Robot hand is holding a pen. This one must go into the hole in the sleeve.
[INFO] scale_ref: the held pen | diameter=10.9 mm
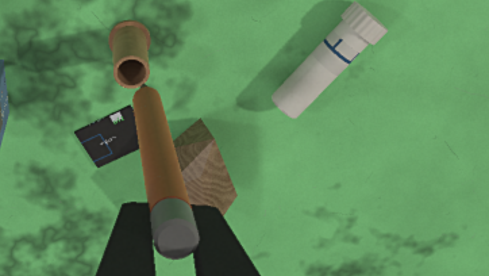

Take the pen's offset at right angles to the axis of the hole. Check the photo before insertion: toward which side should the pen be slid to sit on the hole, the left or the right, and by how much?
The left, 4.6 mm
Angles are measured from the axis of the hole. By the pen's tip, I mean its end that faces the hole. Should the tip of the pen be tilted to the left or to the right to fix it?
The tip should be tilted to the right.
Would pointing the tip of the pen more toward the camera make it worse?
No
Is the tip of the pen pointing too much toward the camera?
No
